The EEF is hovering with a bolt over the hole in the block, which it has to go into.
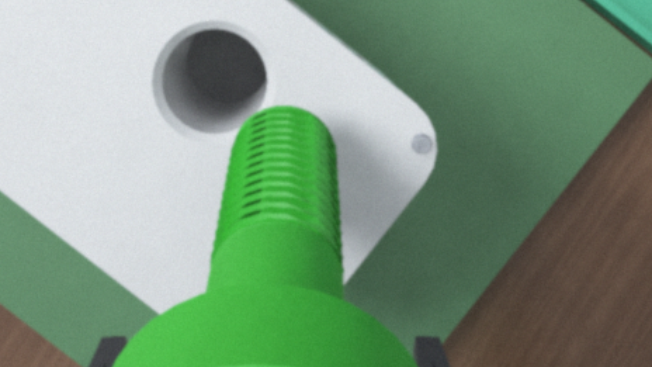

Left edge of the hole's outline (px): [160, 82]
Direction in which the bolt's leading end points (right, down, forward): [0.00, -0.28, 0.96]

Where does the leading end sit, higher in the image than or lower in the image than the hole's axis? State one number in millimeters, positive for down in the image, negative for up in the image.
+12

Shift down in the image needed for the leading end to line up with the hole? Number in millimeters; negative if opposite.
-12
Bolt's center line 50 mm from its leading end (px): [273, 317]
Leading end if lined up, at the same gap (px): [210, 88]
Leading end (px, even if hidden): [284, 151]

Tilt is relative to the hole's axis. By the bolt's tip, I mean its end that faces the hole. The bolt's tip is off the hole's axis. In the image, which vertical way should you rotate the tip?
Down

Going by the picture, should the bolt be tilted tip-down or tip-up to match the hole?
tip-down

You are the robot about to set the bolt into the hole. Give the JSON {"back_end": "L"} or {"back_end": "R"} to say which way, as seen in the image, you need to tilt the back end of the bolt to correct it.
{"back_end": "R"}

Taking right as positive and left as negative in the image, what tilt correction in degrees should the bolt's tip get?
-2°
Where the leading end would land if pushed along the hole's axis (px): [284, 141]

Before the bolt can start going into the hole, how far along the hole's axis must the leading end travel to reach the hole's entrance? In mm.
Can't tell exactly when looking along the axis: probably 7 to 26 mm. A look from the side would help.
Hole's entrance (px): [214, 82]
